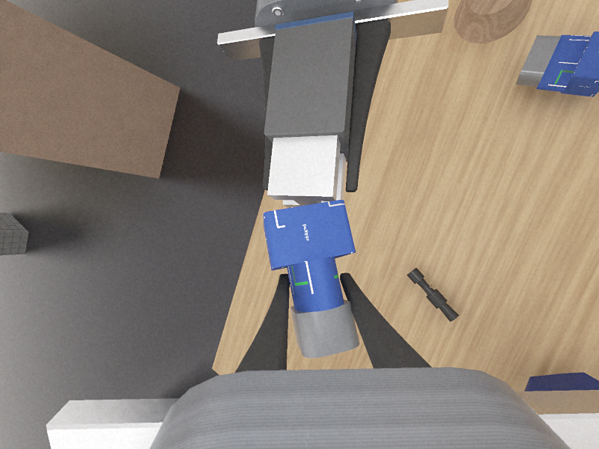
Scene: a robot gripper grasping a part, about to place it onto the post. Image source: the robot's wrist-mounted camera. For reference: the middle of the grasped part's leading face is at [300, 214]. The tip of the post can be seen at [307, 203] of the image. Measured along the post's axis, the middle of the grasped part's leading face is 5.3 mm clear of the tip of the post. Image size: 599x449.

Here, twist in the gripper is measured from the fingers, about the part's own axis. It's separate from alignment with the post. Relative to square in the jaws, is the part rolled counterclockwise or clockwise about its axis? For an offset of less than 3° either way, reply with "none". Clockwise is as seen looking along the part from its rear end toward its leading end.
Clockwise
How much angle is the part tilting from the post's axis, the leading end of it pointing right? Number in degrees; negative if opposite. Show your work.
Leading end at [300, 214]
50 mm back along its center line: [324, 338]
If it were straight, that would be at [288, 338]
The difference has a component of 35.6 px right
At about 2.55 px/mm, that's 35.6 / 2.55 = 14.0 mm
Its rear end leans asin(14.0 / 50) = 16° that way, so its leading end points left
=> -16
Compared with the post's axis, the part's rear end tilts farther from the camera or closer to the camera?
Closer
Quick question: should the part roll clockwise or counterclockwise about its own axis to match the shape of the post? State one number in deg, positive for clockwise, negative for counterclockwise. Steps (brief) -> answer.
Across its leading end, its midline runs from [263, 220] to [335, 208]
Matched to the post, that would run from [266, 223] to [336, 205]
So it's rolled about 24° clockwise
=> -24
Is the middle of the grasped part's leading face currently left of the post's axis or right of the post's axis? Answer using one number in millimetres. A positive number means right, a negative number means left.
-2.7
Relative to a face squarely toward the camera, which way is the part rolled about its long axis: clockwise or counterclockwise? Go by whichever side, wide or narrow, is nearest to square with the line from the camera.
Clockwise
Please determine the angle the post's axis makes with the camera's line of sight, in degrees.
78°
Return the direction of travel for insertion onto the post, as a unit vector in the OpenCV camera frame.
[0.09, -0.99, 0.12]
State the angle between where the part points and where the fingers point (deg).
68°
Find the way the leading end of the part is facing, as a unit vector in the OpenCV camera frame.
[-0.19, -0.97, 0.17]
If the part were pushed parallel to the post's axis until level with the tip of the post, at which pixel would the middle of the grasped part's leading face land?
[301, 202]
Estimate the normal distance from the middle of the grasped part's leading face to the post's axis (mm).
2.7 mm
